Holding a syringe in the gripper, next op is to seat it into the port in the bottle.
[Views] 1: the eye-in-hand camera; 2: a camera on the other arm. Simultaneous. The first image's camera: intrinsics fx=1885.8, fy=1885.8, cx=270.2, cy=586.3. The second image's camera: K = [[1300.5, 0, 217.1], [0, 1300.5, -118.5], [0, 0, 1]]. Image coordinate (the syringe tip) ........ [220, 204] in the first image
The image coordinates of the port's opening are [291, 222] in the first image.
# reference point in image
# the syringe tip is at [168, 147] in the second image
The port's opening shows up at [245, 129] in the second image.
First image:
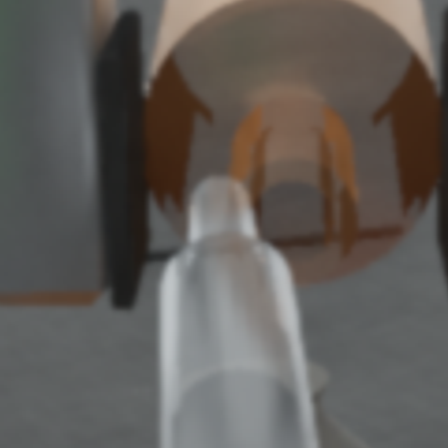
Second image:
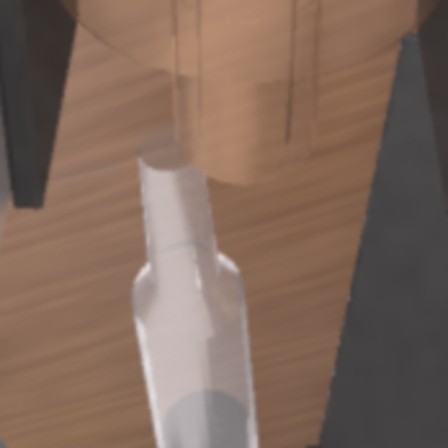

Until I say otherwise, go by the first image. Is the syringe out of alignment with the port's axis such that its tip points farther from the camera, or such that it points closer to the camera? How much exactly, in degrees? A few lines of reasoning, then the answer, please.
Tip at [220, 204]
30 mm back along its center line: [233, 365]
If it were straight, that would be at [204, 366]
The difference has a component of 2.2 px closer to the camera
At about 13.86 px/mm, that's 2.2 / 13.86 = 0.2 mm
Its tail end leans asin(0.2 / 30) = 0° that way
Answer: 0 deg

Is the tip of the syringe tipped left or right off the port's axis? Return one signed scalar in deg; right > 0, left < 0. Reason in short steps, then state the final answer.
Tip at [220, 204]
30 mm back along its center line: [233, 365]
If it were straight, that would be at [204, 366]
The difference has a component of 28.4 px right
At about 15.23 px/mm, that's 28.4 / 15.23 = 1.9 mm
Its tail end leans asin(1.9 / 30) = 4° that way, so its tip points left
Answer: -4

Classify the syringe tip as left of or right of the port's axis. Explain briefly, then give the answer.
Tip at [220, 204], port at [291, 222]
Gap along the axis ≈ 0.3 mm
Pushed straight in, it lands at [220, 202]
Its miss has a component of 72.5 px left
Scale that way ≈ 12.57 px/mm
Offset = 72.5 / 12.57 = 5.8 mm
Answer: left

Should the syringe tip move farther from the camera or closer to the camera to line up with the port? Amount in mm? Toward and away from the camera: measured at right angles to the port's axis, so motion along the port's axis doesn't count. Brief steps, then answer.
The first image: tip at [220, 204], port at [291, 222]
The second image: tip at [168, 147], port at [245, 129]
Let g be the gap along the axis, d the offset away from the first image's camera, and s the offset to the right in the first image
s ≈ -5.8 mm
In the first image it looks -1.4 mm out along the axis: 0.36 g + 0.93 d + 0.05 s = -1.4
In the second image it looks 1.5 mm out along the axis: 0.66 g - 0.75 d - 0.05 s = 1.5
Solving: g = 0.3 mm, d = -1.3 mm
Answer: farther, 1.3 mm
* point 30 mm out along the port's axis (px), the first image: [291, 386]
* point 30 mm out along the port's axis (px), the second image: [241, 355]
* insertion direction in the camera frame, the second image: [0.00, -0.79, -0.61]
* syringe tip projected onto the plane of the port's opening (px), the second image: [168, 144]
